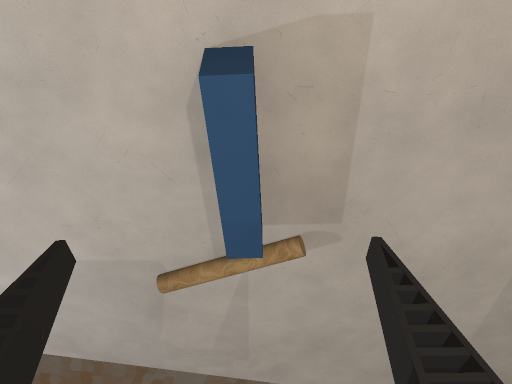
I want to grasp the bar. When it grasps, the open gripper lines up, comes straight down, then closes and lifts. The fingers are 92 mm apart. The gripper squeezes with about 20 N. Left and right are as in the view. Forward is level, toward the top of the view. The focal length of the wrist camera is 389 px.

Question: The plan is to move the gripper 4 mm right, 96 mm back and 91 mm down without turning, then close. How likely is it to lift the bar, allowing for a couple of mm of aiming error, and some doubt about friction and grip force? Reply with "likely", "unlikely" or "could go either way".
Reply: could go either way

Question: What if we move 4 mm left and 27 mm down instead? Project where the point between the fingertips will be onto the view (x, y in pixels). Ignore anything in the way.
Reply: (214, 189)

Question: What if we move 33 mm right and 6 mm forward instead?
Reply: (328, 235)

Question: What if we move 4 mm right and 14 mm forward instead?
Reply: (229, 217)

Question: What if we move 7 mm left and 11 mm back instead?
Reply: (198, 270)

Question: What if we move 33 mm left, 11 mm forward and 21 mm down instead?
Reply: (121, 177)

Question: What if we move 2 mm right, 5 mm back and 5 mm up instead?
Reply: (226, 273)
